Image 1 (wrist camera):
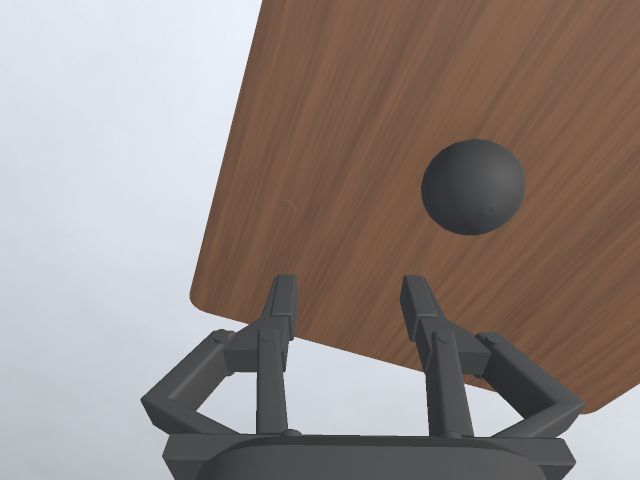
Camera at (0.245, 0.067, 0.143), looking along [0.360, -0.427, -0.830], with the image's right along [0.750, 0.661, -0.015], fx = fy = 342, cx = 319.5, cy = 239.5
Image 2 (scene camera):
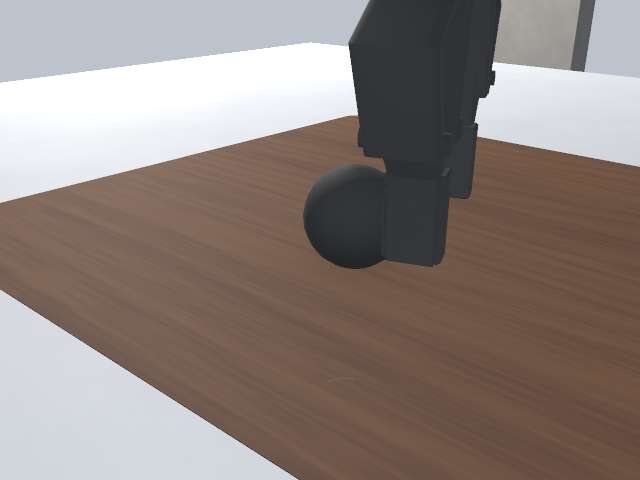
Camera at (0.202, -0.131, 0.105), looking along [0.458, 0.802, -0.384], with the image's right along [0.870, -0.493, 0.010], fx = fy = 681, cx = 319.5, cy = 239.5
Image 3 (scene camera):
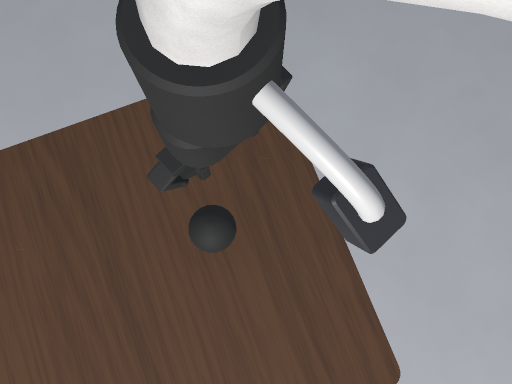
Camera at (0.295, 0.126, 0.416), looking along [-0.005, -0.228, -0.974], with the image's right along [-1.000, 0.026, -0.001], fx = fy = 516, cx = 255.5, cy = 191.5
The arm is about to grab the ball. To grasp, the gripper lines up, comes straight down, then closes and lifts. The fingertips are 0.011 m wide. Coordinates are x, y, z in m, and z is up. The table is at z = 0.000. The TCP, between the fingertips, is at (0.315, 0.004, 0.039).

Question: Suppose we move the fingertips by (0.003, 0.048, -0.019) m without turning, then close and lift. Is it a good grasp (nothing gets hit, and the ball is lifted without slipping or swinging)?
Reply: No.

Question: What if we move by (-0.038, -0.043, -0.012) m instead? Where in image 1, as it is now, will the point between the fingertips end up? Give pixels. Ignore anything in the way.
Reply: (220, 280)

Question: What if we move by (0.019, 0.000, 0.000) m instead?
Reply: (382, 310)
